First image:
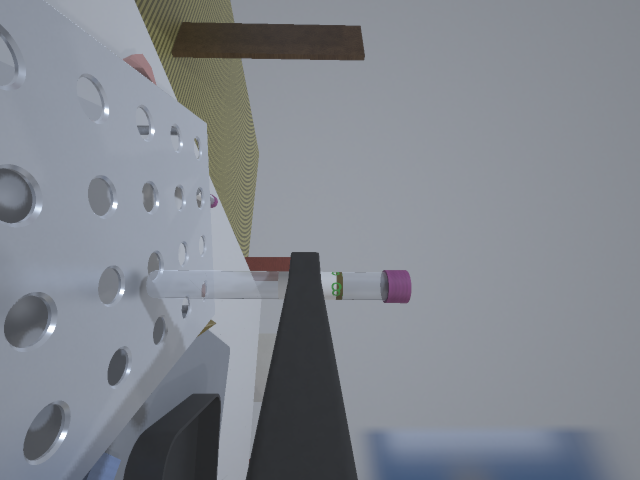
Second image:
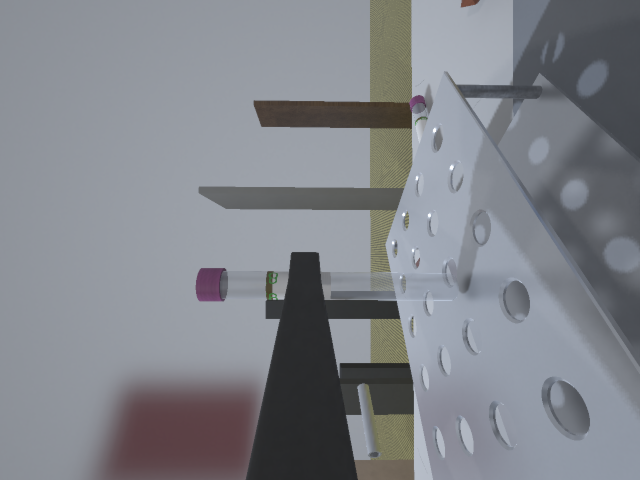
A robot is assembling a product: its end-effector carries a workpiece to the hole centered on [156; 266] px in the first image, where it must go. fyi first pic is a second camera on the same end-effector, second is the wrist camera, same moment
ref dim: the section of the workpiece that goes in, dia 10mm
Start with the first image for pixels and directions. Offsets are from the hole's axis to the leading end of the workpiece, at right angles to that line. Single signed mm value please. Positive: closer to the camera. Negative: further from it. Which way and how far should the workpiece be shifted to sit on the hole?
-7.9

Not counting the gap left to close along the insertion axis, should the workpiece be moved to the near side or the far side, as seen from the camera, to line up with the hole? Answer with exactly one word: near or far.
far

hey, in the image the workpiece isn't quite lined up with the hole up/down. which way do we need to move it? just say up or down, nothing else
up
